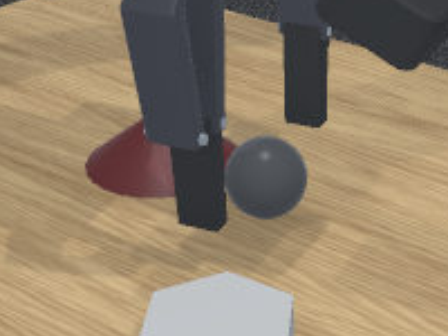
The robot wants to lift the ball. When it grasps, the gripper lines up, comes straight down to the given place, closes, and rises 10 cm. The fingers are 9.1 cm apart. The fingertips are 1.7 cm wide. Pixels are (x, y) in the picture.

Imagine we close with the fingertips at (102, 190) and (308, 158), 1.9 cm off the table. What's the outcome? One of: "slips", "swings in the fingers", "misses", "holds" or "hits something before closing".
holds
